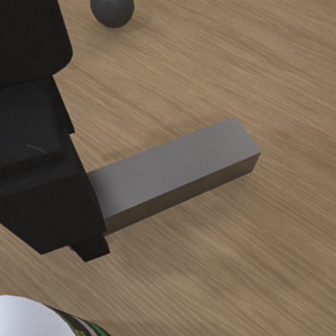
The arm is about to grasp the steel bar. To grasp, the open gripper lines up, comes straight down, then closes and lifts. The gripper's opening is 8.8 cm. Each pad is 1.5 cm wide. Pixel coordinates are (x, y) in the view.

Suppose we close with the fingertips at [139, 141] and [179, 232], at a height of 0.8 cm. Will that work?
Yes
